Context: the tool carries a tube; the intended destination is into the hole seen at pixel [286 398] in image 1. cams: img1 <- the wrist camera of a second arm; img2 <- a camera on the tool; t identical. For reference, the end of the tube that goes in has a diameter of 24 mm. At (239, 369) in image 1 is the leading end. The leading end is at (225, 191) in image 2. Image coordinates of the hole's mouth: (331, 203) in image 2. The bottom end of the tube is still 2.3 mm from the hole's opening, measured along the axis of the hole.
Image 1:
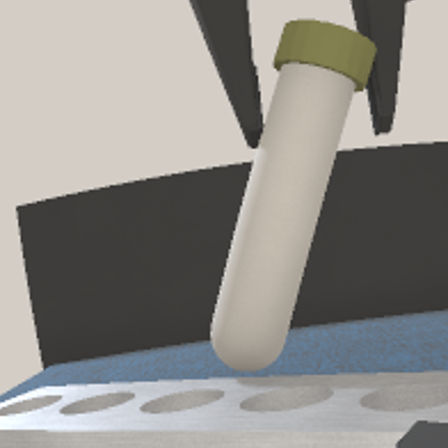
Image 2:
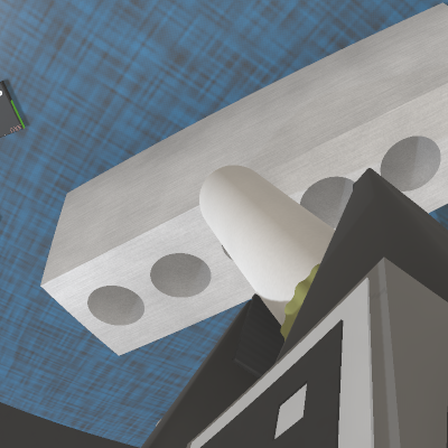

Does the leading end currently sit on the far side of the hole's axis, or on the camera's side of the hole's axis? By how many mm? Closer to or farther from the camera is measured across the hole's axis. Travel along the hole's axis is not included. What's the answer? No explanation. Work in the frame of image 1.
Far side, 39.9 mm
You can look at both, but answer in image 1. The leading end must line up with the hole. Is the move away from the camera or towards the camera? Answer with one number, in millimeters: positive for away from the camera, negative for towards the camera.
-39.9
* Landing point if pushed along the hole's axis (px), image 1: (240, 376)
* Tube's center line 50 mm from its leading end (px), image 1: (278, 216)
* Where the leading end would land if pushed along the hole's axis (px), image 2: (225, 187)
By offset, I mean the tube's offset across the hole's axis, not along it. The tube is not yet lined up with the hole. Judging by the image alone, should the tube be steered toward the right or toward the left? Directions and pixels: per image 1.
Toward the right
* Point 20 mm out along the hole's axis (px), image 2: (344, 236)
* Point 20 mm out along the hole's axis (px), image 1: (276, 323)
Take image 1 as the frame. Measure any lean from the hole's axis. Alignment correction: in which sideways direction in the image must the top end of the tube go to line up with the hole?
Left
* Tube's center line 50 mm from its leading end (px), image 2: (272, 238)
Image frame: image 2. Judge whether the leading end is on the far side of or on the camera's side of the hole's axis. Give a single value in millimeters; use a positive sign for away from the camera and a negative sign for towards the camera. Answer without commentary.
-19.4
